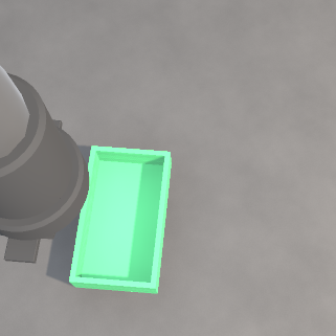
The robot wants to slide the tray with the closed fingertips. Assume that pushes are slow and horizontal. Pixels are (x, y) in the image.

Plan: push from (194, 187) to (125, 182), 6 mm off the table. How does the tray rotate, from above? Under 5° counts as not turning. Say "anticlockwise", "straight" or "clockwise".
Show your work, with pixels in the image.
In the image, it goes mostly left.
The center of mass is at (124, 219).
The push's line passes above the center of mass.
Pushing left, above the center of mass, turns it counterclockwise.
Answer: anticlockwise
